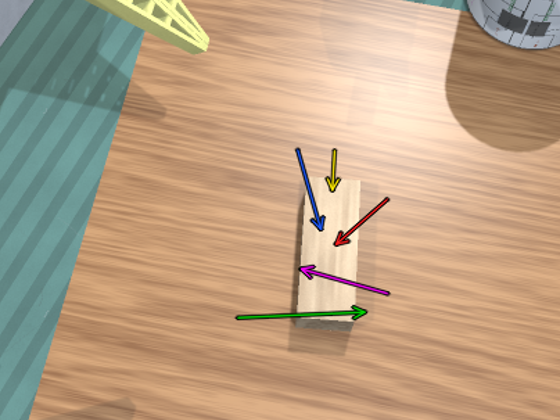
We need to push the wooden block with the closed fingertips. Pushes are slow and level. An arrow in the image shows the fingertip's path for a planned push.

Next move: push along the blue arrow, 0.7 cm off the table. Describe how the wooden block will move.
It slides along with almost no turn.
